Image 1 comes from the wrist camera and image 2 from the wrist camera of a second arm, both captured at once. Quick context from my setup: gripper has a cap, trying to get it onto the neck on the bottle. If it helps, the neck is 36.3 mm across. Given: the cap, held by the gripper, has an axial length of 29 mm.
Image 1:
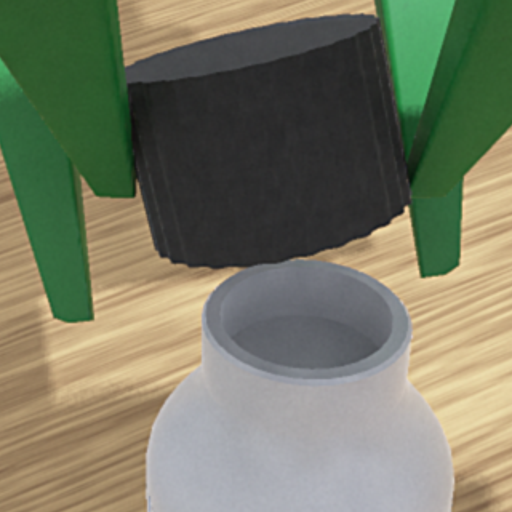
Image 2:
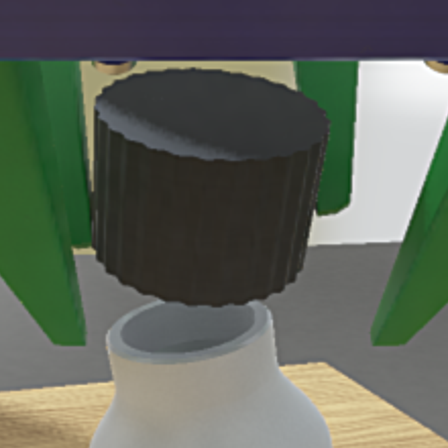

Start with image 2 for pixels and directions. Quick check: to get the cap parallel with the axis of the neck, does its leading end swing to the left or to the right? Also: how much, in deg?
12° right
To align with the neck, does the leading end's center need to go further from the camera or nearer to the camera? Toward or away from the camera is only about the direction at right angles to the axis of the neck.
Further
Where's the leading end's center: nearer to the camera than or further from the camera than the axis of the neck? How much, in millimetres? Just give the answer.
2.8 mm nearer
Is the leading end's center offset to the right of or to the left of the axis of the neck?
Right
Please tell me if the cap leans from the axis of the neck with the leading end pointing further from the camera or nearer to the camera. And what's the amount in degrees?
14° further
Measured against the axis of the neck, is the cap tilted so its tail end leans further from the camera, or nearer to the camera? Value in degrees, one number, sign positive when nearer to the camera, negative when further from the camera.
14
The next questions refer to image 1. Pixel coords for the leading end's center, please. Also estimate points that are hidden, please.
[281, 217]
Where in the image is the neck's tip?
[306, 314]
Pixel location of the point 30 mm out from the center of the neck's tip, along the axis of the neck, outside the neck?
[314, 159]
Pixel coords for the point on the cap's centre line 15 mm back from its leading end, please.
[262, 131]
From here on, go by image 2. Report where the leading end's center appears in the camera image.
[198, 245]
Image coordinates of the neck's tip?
[188, 323]
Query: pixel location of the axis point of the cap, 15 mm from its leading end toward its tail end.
[205, 179]
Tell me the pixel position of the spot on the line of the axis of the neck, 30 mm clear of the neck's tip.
[167, 188]
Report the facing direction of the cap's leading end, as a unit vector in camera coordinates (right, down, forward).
[-0.08, 0.81, 0.59]
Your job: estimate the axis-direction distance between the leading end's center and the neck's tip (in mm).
17.9
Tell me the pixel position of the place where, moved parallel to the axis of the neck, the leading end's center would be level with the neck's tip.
[209, 325]
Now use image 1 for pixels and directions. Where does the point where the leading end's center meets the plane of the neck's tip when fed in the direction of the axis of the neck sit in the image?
[278, 305]
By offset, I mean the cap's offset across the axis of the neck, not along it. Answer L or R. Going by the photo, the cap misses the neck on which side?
L
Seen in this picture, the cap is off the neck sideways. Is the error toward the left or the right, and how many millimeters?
Toward the left, 4.9 mm
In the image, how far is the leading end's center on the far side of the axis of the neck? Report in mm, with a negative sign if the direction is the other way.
2.1
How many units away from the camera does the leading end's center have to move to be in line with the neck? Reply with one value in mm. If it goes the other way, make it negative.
-2.1
